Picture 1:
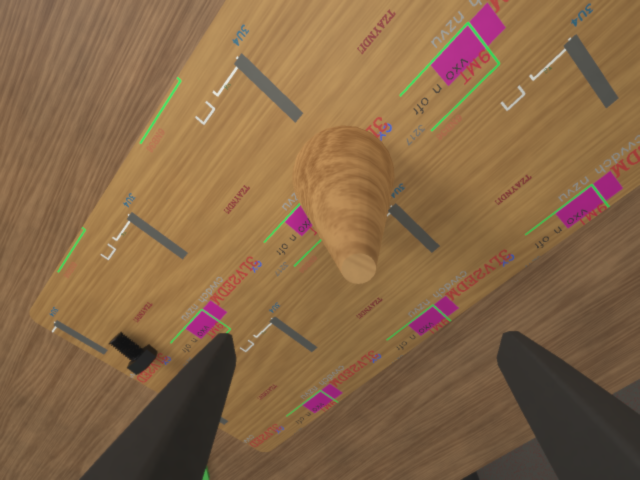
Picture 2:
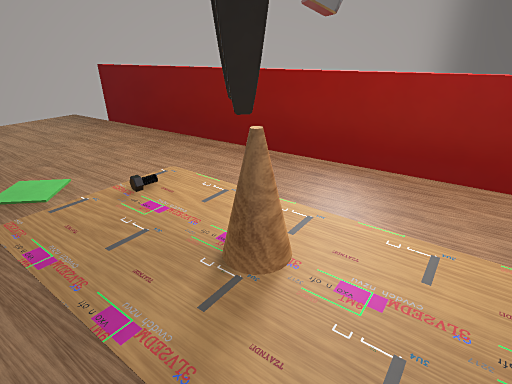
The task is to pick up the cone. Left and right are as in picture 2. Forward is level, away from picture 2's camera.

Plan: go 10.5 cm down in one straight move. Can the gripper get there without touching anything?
Yes.
